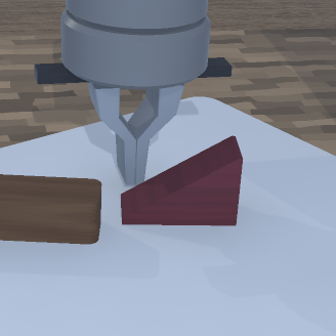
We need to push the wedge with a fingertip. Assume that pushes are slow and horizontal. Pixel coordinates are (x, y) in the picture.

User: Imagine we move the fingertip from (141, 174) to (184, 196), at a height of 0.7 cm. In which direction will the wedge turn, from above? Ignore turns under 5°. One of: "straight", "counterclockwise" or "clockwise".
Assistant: counterclockwise
